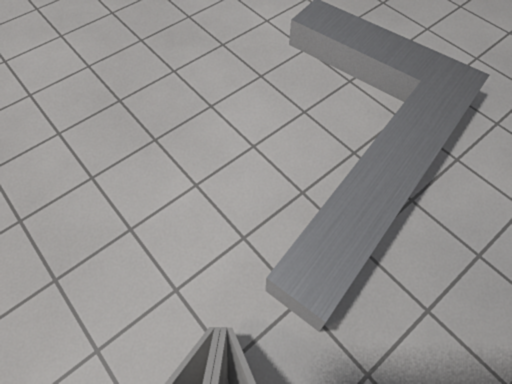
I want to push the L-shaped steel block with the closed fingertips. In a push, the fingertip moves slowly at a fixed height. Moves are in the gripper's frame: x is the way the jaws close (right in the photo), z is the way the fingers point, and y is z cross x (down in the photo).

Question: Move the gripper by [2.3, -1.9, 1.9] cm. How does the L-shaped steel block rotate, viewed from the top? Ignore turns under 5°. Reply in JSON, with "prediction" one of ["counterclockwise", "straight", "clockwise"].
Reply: {"prediction": "straight"}

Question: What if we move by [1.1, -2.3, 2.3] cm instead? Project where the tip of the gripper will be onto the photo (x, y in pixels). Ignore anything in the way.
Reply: [259, 245]
